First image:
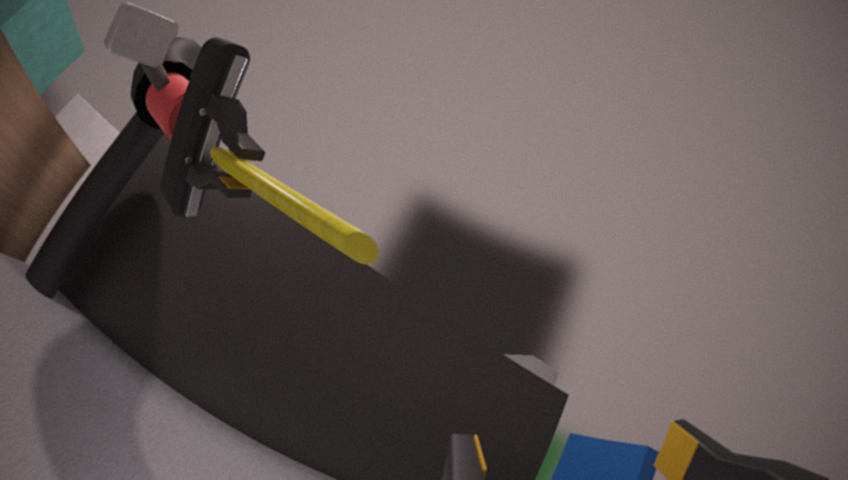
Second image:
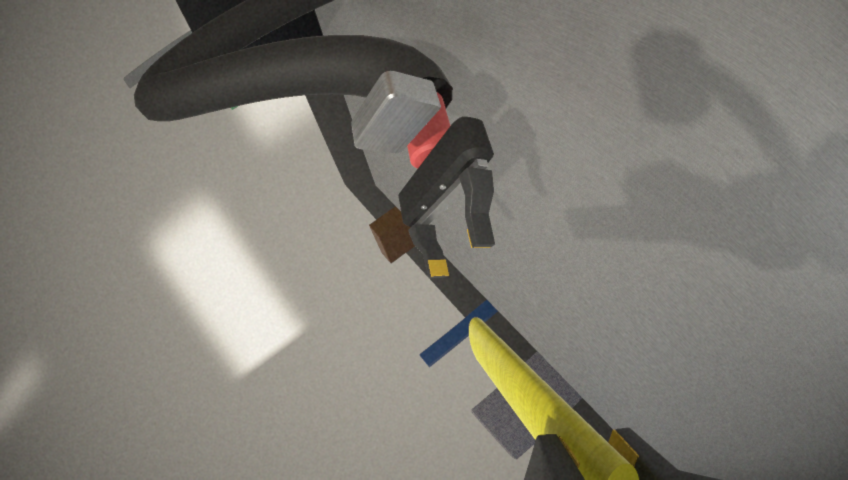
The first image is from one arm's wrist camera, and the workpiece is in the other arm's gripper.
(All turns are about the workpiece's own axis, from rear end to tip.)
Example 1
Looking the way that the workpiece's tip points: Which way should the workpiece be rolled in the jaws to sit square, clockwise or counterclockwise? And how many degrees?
clockwise, 25°
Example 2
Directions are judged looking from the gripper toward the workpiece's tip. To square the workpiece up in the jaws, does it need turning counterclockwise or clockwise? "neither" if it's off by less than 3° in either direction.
clockwise
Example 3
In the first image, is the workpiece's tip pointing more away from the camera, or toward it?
toward
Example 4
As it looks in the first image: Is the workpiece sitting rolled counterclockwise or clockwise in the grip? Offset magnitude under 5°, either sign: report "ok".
clockwise
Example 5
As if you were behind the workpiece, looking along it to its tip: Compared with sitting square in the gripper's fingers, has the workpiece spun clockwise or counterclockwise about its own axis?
counterclockwise
